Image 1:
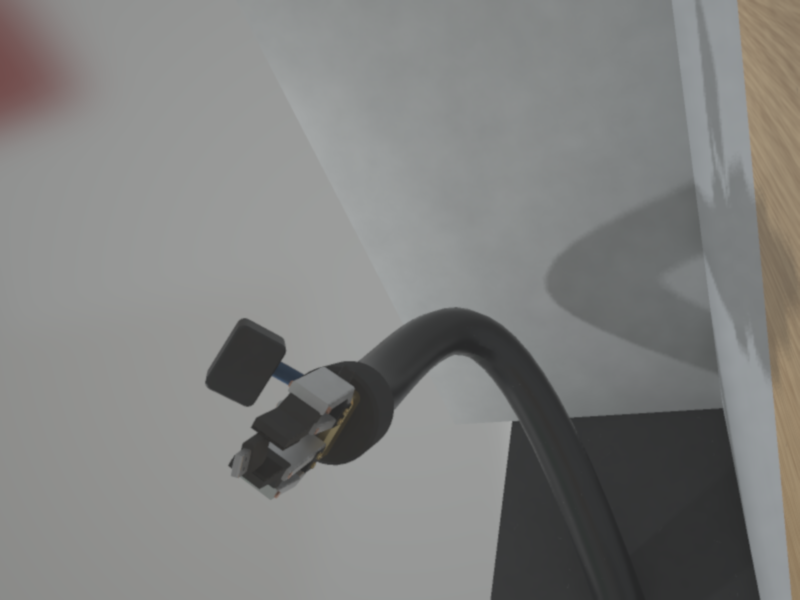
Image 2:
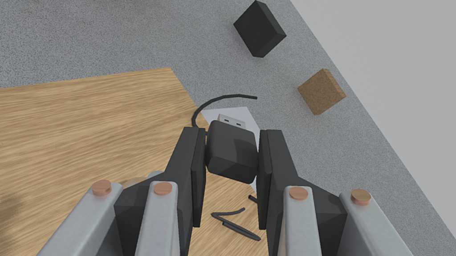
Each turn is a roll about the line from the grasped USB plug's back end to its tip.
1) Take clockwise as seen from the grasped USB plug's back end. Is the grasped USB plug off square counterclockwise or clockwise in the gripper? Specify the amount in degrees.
clockwise, 18.1°
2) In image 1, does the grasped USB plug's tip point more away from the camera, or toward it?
toward
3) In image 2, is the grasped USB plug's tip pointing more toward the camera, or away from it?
away
